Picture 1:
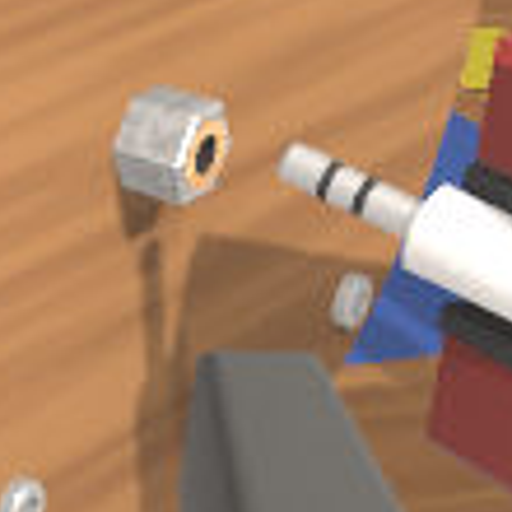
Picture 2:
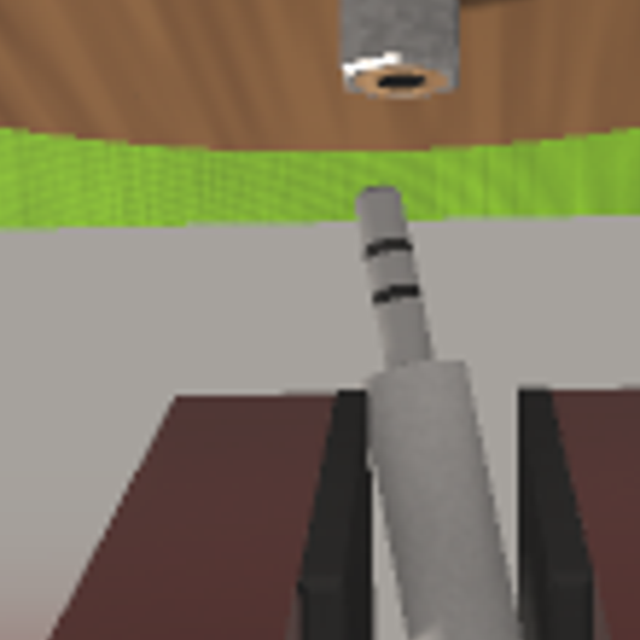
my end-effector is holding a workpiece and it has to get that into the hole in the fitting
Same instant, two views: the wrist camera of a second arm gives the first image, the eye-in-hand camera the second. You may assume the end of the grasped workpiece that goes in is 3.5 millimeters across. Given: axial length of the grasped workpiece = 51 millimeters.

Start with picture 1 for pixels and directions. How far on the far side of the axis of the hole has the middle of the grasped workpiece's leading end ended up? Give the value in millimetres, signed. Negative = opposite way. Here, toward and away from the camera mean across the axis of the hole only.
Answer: -1
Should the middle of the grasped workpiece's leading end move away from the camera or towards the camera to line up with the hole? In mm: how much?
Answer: 1 mm away
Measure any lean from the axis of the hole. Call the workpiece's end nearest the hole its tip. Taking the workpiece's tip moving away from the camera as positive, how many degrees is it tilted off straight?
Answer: -4.9°
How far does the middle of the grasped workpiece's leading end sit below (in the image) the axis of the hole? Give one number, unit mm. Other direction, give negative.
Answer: -2
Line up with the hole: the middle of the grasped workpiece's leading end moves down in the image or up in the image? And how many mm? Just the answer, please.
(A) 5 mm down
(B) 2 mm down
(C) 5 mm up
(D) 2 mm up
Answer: B
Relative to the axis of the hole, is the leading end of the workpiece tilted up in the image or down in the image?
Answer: Up
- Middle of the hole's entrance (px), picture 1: (205, 154)
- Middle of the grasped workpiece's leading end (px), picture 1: (285, 158)
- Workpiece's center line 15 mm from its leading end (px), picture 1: (436, 231)
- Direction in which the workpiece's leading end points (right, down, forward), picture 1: [-0.79, -0.46, 0.41]
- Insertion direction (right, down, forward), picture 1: [-0.80, -0.32, 0.51]
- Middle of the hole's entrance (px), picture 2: (401, 81)
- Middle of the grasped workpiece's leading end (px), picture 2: (375, 190)
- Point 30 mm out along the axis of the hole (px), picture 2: (407, 489)
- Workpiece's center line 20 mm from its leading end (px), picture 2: (428, 457)
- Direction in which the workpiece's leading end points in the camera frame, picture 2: [-0.20, -0.96, 0.21]
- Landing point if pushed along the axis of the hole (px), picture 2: (374, 84)
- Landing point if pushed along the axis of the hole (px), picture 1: (205, 135)
